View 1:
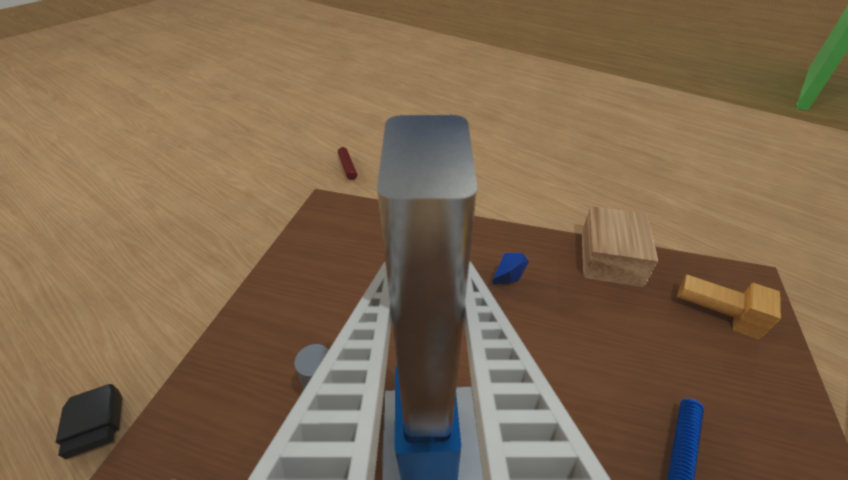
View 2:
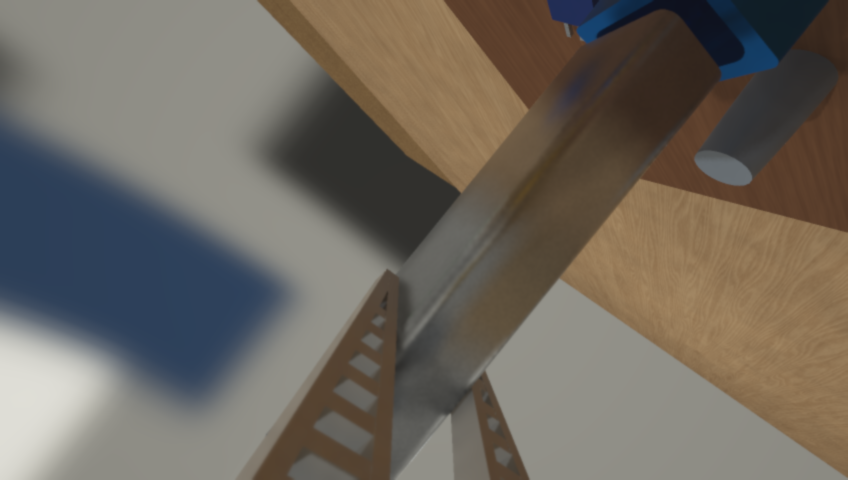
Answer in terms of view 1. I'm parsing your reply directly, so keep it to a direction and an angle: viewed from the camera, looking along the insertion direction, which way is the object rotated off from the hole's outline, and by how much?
clockwise 2°
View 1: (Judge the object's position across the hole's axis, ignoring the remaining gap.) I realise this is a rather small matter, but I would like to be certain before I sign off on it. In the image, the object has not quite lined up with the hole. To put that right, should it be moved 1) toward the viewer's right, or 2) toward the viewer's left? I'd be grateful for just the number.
2
